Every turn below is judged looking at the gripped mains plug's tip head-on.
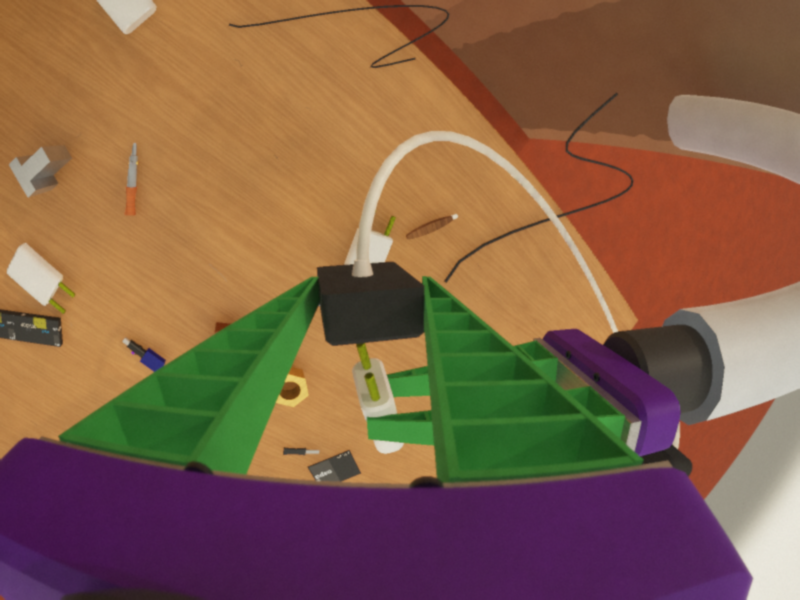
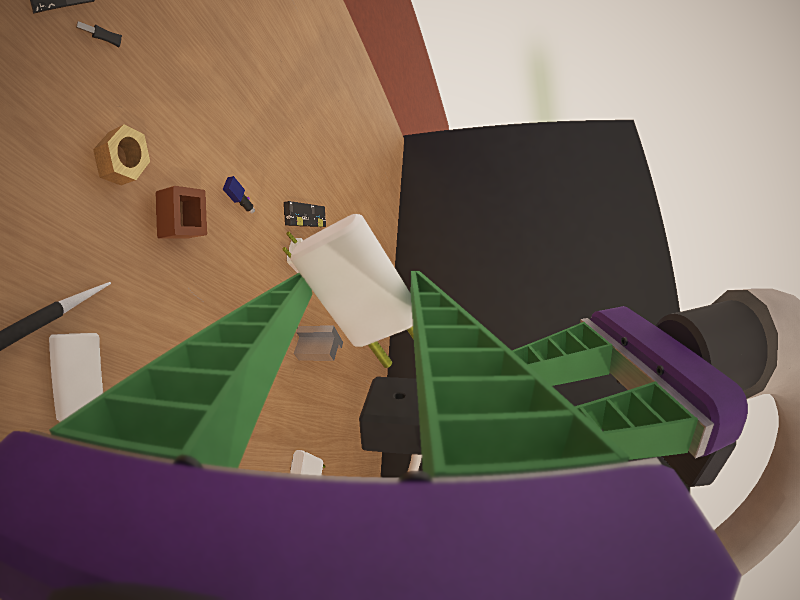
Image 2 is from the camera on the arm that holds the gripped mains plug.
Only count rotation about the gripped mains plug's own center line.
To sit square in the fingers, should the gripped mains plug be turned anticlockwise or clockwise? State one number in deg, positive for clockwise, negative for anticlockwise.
5.1
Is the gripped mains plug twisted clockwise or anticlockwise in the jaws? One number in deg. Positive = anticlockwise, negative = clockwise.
5.1
